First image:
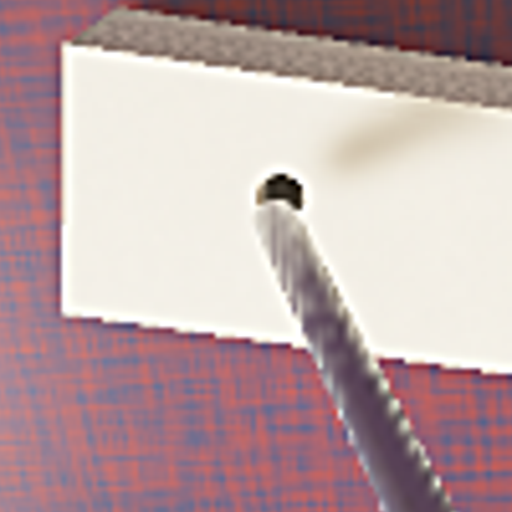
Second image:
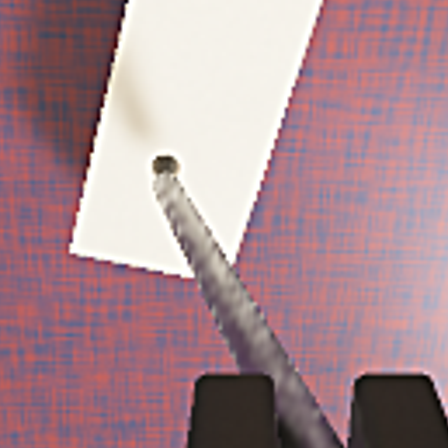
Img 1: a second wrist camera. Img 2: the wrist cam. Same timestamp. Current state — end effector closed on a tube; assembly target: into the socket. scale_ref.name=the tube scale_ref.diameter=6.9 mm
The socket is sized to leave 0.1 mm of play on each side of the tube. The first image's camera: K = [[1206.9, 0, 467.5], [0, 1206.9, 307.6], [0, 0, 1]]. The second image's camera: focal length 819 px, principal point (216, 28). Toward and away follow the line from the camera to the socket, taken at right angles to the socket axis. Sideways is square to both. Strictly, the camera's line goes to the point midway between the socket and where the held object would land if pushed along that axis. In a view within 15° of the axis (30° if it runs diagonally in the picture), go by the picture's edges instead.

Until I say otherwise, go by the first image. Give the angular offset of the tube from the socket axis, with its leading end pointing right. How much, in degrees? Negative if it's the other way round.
-23.2
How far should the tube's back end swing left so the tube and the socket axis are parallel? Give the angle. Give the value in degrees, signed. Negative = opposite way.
23.2
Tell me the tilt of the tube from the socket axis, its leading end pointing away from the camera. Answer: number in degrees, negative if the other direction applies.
0.0
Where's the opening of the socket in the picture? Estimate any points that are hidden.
(281, 196)
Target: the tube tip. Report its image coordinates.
(275, 220)
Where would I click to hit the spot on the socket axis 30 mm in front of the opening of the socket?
(250, 270)
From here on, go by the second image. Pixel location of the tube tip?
(166, 185)
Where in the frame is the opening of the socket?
(164, 166)
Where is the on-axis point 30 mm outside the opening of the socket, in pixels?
(157, 241)
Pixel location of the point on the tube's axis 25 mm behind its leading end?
(181, 214)
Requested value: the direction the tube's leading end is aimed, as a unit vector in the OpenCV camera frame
[-0.20, -0.07, 0.98]
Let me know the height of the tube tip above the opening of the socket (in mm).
8.5 mm
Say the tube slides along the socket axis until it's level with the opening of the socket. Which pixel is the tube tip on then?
(167, 166)
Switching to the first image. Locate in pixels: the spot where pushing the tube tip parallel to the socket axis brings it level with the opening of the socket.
(283, 201)
